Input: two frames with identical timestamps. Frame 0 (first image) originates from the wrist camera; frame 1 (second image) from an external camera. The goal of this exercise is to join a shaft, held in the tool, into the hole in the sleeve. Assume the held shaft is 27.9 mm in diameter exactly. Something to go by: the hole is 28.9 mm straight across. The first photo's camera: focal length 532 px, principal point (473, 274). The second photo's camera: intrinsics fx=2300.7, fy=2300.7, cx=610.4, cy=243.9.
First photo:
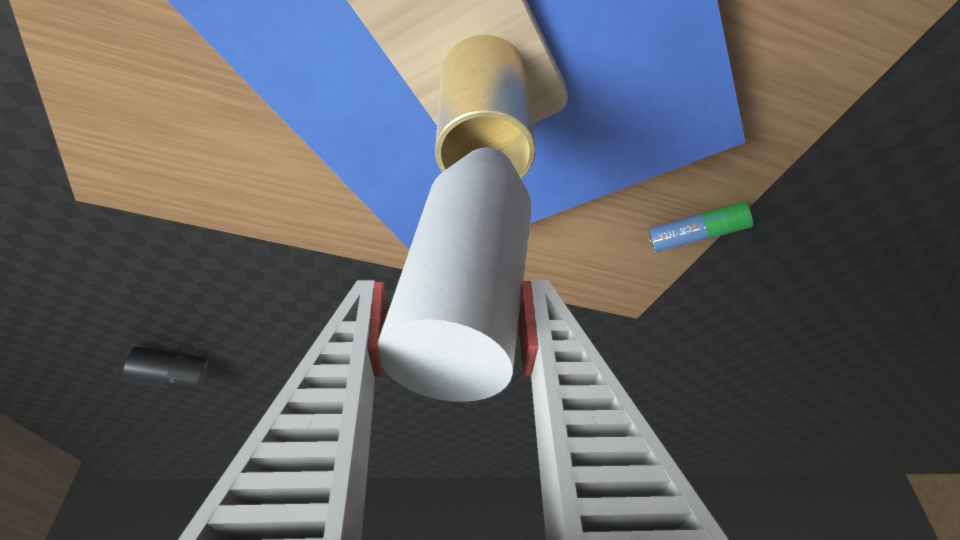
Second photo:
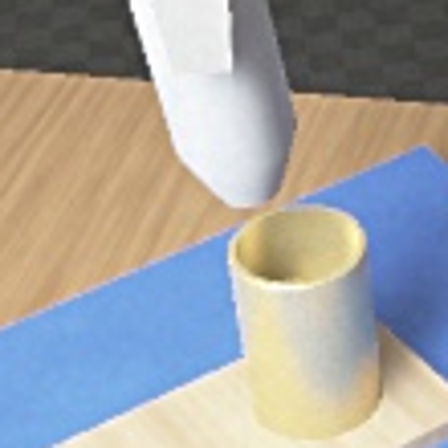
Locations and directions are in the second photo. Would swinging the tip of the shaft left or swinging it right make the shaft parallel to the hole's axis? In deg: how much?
Left, 5°
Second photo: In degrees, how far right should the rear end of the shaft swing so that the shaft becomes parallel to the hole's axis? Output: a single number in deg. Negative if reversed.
5
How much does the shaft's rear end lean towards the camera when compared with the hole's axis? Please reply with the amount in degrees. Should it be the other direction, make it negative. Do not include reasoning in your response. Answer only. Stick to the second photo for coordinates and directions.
8
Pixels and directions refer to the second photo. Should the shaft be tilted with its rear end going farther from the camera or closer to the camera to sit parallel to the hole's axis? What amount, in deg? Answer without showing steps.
Farther, 8°
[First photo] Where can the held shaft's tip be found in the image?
(488, 170)
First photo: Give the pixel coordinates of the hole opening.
(485, 154)
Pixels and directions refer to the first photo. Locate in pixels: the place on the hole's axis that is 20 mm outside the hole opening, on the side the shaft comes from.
(485, 196)
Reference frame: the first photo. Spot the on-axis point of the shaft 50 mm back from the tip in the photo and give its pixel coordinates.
(459, 296)
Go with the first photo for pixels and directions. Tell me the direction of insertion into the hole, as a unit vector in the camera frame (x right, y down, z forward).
[0.01, -0.77, 0.63]
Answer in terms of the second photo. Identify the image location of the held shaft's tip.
(250, 184)
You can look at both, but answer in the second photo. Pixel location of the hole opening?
(296, 244)
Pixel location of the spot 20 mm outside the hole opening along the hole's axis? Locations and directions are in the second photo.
(287, 175)
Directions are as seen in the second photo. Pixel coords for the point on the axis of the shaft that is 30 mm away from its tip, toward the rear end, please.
(223, 88)
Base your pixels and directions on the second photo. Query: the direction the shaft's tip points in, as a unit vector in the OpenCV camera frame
[0.09, 0.69, 0.72]
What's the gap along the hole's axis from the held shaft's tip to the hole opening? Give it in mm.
18.2 mm
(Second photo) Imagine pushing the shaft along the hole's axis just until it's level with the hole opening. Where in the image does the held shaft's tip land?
(259, 247)
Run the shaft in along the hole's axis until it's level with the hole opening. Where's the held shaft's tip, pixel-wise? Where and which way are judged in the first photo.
(487, 132)
